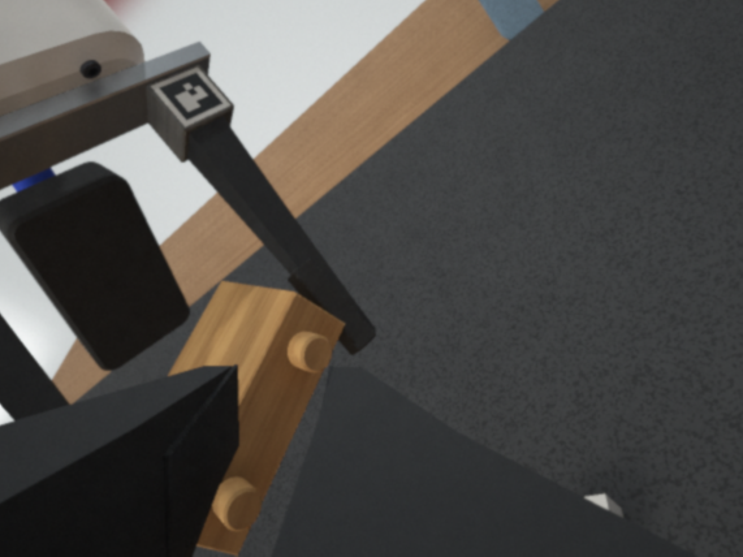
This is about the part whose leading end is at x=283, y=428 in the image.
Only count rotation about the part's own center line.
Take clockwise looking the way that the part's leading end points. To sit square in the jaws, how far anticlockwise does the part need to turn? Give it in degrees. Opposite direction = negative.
+26.6

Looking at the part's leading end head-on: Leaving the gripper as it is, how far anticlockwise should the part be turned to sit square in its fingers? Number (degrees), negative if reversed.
-26.6

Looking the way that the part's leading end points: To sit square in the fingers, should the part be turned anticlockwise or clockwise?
Anticlockwise

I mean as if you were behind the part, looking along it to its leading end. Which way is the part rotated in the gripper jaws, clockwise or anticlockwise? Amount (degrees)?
Clockwise, 26.6 degrees
